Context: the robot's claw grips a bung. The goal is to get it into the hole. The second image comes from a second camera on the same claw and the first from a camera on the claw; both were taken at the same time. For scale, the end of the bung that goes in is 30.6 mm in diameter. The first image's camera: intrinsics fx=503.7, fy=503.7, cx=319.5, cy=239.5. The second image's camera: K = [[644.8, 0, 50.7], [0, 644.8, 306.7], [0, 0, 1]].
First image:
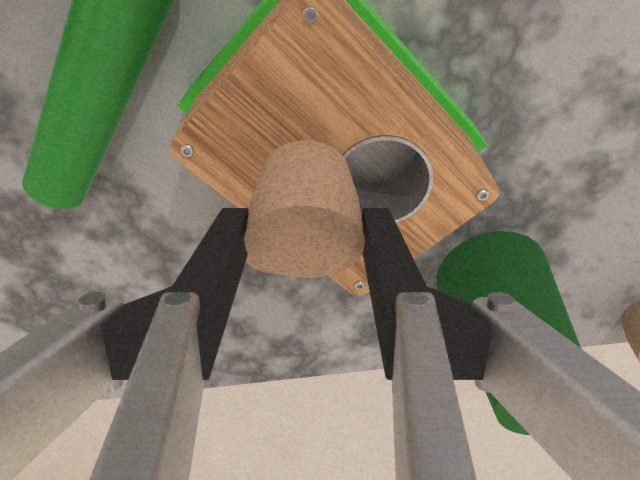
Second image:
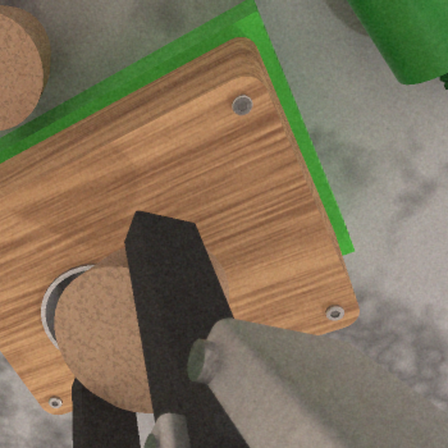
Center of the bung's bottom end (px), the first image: (306, 172)
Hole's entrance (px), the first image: (382, 183)
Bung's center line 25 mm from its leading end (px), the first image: (304, 238)
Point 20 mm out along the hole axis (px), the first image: (388, 216)
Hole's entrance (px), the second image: (102, 320)
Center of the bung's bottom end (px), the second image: (173, 286)
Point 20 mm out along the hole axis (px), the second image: (91, 366)
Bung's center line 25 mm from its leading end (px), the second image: (131, 337)
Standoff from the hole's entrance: 13.7 mm
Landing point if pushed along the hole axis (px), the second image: (176, 257)
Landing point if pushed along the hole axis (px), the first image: (307, 152)
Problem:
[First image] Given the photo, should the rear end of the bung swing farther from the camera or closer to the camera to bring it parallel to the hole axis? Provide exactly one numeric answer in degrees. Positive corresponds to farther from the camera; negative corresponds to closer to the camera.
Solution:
-17
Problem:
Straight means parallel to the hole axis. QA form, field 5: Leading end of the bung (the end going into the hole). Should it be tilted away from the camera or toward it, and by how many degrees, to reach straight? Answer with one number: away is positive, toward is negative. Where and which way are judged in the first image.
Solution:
17°
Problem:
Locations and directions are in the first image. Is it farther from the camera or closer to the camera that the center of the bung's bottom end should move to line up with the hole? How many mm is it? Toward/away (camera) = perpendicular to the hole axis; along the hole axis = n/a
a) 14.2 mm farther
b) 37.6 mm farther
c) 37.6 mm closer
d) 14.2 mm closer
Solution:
a
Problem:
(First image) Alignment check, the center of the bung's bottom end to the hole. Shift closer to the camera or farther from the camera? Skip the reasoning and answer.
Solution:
Farther
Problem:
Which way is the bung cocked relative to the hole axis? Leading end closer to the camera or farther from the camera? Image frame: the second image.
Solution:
Farther
